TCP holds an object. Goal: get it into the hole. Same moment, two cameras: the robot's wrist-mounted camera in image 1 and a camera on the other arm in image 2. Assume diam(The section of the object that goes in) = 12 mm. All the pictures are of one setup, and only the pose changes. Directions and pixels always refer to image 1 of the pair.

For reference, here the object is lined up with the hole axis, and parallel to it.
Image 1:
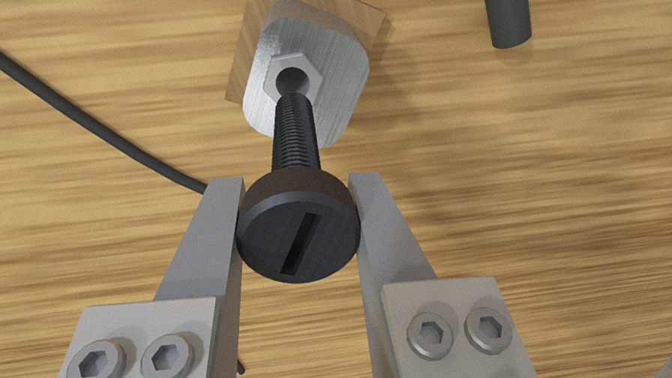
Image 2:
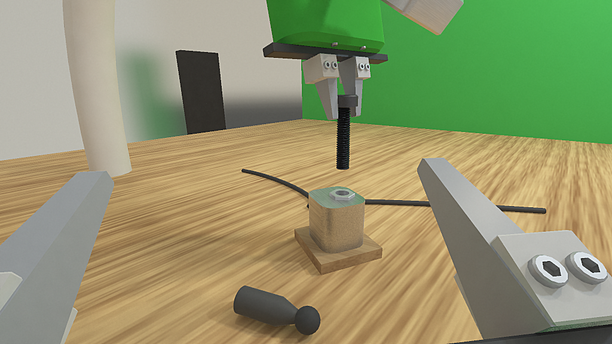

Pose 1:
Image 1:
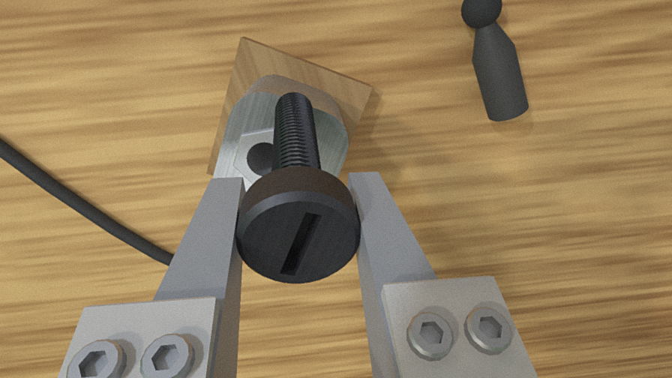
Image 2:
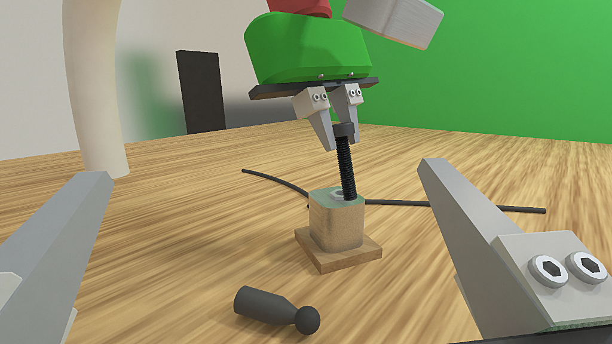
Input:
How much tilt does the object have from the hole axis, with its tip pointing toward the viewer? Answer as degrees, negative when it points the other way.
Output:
9
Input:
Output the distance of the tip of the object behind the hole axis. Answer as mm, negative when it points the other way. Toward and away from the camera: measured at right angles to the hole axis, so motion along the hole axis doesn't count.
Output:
-21
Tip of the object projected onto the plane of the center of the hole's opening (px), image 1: [294, 106]

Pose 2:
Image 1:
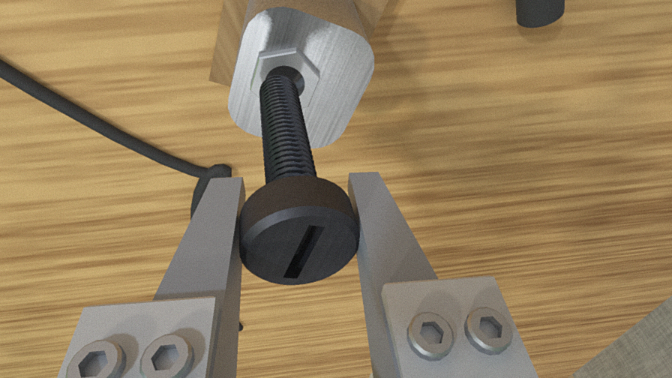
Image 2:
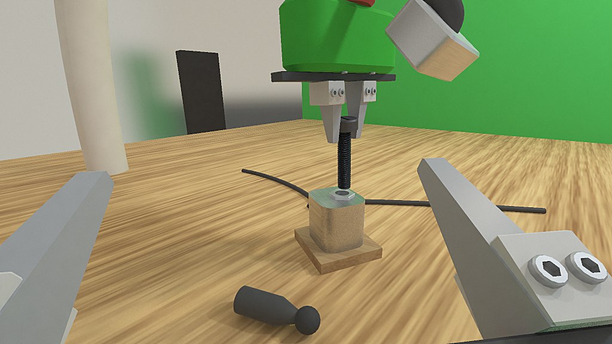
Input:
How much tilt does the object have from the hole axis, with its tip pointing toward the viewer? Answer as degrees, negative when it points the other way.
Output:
-3
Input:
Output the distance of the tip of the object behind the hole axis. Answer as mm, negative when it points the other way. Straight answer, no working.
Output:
0
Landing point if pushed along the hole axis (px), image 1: [278, 83]
